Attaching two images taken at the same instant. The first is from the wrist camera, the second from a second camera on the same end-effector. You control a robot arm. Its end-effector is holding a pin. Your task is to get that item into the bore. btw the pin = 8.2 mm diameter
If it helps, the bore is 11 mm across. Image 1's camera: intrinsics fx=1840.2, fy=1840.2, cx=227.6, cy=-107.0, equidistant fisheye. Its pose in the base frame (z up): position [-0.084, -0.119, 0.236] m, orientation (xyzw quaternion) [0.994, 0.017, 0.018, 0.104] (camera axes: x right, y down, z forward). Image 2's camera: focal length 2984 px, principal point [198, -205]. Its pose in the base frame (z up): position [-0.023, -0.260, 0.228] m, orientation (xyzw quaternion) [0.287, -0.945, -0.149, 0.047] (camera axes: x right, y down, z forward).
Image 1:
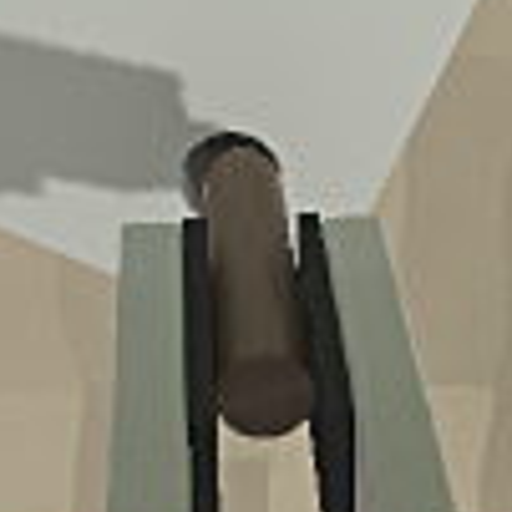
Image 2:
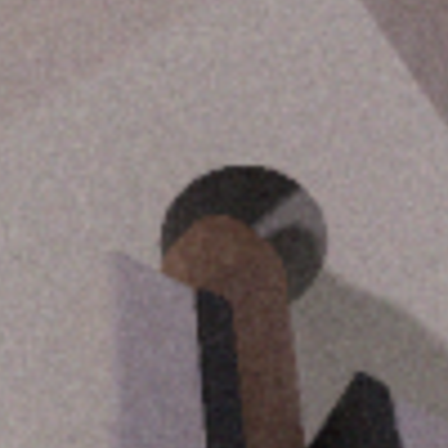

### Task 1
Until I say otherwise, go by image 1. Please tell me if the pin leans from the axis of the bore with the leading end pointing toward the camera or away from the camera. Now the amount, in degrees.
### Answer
toward, 2°

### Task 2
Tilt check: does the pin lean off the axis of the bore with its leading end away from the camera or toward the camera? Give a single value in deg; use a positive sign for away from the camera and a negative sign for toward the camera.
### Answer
-2

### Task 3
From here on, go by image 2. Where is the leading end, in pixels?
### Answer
[219, 251]

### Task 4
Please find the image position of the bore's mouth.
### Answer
[243, 241]

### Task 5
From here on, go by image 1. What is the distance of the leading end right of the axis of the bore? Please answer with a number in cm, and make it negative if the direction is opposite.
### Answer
0.1

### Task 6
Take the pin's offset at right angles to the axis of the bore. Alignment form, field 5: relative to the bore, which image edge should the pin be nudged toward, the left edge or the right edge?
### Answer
Left edge

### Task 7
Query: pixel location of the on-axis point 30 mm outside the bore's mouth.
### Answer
[241, 296]

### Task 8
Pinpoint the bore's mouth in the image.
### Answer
[231, 180]

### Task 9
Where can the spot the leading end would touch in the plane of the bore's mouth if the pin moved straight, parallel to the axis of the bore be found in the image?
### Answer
[241, 168]

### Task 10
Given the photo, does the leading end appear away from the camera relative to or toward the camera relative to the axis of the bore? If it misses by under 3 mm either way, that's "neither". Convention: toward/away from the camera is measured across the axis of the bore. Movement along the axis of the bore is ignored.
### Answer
neither

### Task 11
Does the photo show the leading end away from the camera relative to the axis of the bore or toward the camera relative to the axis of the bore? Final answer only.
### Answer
toward

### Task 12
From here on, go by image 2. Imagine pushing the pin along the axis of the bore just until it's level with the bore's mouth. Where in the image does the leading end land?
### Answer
[219, 249]

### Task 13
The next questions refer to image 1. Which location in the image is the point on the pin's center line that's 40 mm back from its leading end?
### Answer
[259, 347]

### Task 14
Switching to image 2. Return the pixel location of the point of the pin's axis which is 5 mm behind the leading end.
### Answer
[221, 284]

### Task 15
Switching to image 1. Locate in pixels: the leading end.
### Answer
[241, 169]
